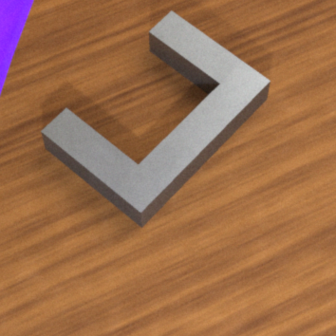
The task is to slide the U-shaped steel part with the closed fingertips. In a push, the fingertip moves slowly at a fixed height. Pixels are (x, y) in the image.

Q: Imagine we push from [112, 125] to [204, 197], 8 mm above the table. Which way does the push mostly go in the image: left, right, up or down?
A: right

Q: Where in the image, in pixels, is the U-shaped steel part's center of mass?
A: [168, 123]

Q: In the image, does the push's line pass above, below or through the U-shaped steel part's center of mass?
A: Below it

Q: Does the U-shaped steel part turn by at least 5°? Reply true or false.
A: true
